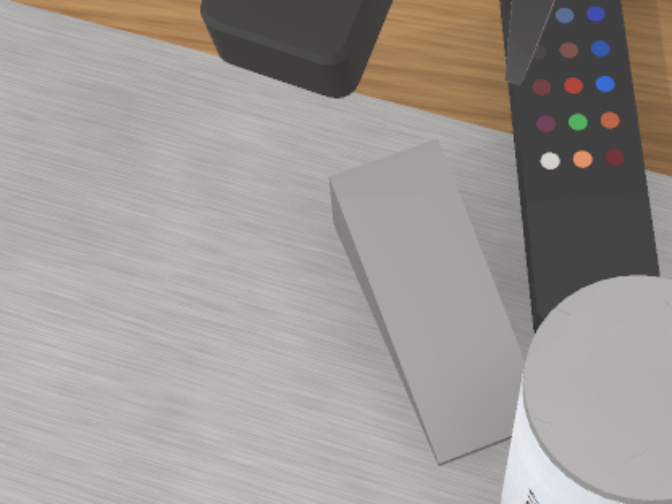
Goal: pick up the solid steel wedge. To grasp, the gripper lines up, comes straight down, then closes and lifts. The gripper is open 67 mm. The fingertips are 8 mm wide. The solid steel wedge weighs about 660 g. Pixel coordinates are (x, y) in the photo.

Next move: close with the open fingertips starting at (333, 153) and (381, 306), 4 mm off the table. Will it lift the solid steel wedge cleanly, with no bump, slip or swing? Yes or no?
No
